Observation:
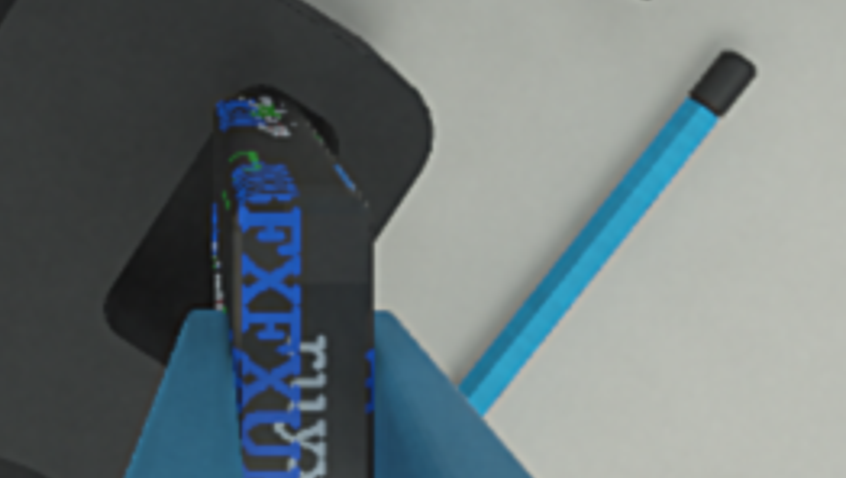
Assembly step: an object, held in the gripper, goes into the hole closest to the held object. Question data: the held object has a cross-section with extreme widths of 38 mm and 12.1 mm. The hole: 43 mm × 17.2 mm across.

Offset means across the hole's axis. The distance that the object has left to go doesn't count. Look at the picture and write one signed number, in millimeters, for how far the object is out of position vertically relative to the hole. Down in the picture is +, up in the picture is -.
-0.9 mm
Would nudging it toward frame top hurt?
Yes
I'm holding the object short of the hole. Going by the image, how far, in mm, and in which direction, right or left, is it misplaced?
5.0 mm, right
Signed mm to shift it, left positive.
5.0 mm
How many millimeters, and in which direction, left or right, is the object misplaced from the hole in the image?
5.0 mm, right
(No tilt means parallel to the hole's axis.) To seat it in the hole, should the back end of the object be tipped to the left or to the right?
left
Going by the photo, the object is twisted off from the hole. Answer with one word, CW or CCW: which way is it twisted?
CCW
